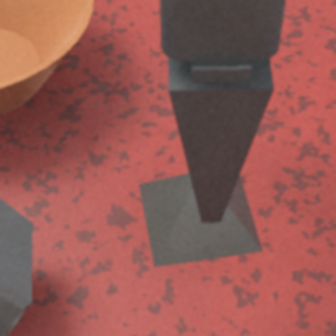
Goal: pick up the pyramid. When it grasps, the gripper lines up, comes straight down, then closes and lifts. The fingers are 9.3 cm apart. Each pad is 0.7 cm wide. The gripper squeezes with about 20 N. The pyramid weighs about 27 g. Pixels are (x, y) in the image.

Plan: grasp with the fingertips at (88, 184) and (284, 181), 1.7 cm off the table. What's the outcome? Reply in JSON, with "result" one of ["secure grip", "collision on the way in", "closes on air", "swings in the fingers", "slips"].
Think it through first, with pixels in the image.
Way in: clear.
The fingers overlap it by 1.2 cm from their tips.
They meet a corner or a slope.
That's too steep for friction to hold.
Answer: {"result": "slips"}
